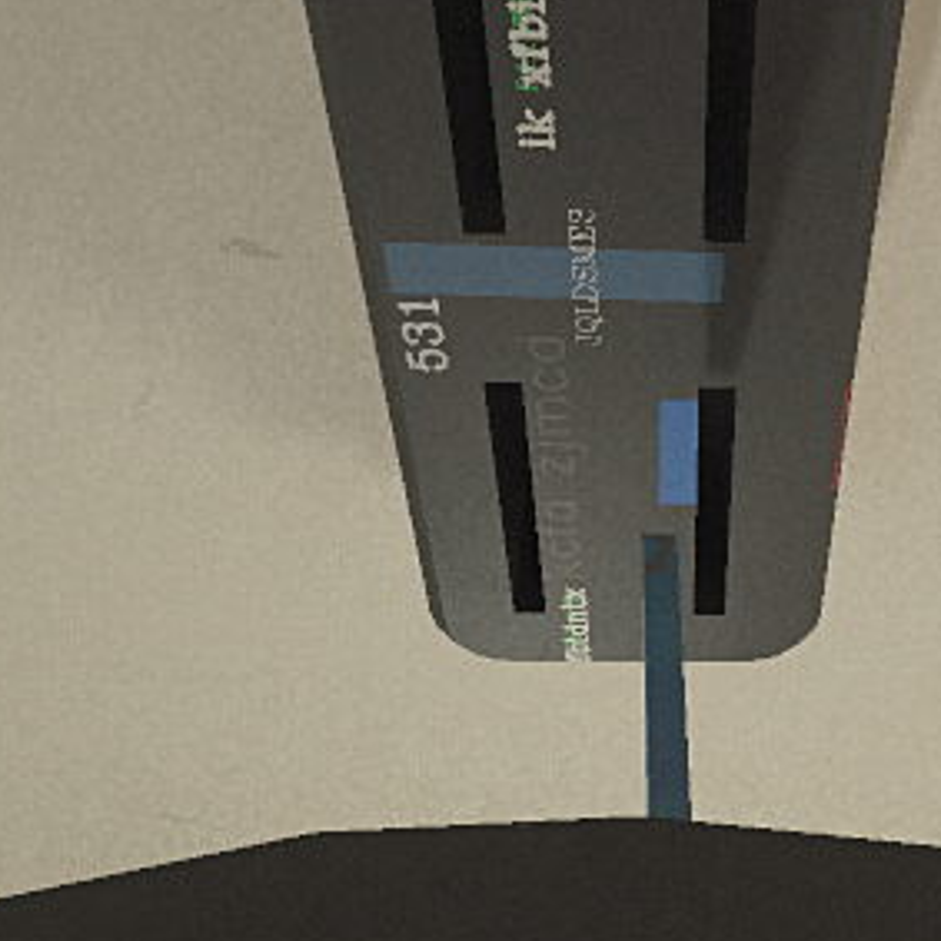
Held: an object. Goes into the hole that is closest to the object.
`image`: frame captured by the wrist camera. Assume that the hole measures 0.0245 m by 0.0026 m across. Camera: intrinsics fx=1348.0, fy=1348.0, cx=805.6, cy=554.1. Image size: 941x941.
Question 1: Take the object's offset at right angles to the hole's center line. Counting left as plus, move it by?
-3.7 mm

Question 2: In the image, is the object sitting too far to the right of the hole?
No

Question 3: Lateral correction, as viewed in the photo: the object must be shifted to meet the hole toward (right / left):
Right

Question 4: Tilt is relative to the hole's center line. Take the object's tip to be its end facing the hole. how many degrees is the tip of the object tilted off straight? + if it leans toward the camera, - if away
-3.1°

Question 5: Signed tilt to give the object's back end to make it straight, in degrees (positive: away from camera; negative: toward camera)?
+3.1°

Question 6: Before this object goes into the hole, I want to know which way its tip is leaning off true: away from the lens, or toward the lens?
Away from the lens

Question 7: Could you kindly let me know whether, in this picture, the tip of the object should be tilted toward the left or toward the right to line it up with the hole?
The tip should be tilted toward the right.

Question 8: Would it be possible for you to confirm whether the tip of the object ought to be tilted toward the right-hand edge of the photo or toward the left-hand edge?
It ought to be tilted toward the right-hand edge.

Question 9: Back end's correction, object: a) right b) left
b

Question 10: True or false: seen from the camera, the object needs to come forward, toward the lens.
True
